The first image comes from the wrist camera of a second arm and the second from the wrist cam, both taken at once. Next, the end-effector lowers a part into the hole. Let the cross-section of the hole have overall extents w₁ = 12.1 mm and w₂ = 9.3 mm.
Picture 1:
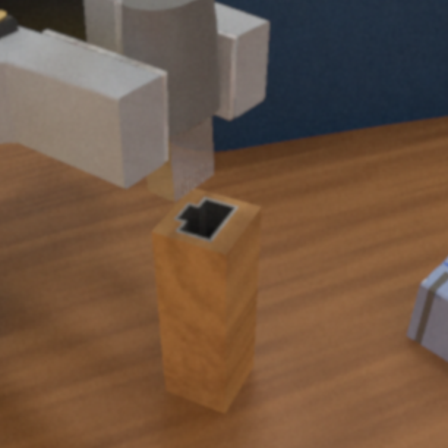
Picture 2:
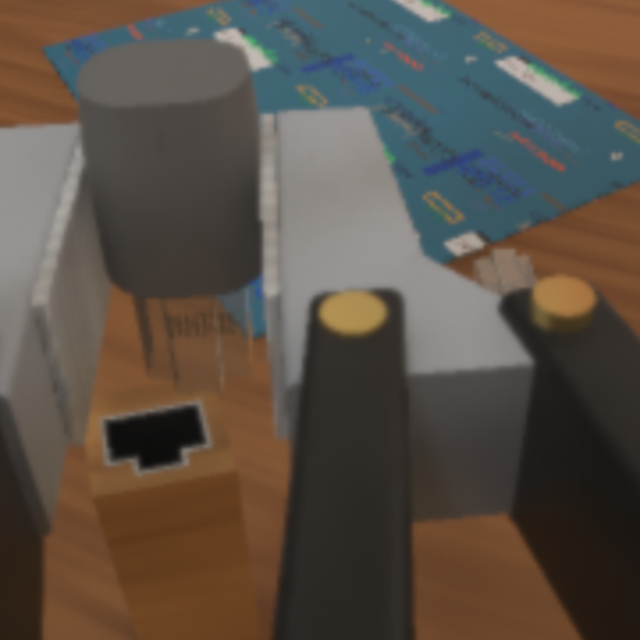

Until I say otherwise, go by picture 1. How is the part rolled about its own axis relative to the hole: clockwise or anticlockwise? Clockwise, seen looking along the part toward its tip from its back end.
clockwise

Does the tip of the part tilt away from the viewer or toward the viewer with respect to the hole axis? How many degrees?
1 degree toward

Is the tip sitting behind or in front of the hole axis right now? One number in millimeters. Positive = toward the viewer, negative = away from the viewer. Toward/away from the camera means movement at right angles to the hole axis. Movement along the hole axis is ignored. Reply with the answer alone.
5

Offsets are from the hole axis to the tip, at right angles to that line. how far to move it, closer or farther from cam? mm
farther, 5 mm
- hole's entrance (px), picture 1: [207, 218]
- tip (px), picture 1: [181, 183]
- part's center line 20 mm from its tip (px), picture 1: [174, 88]
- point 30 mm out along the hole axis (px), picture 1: [205, 89]
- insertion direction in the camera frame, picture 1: [0.01, 0.73, 0.69]
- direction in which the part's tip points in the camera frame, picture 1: [0.04, 0.74, 0.67]
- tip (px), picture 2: [201, 359]
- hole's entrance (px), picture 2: [154, 432]
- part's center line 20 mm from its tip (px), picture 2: [182, 222]
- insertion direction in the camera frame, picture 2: [0.03, 0.85, 0.53]
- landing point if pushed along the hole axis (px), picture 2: [213, 432]
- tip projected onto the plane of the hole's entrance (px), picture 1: [184, 235]

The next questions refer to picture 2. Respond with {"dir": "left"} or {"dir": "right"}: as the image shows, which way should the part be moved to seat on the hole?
{"dir": "left"}
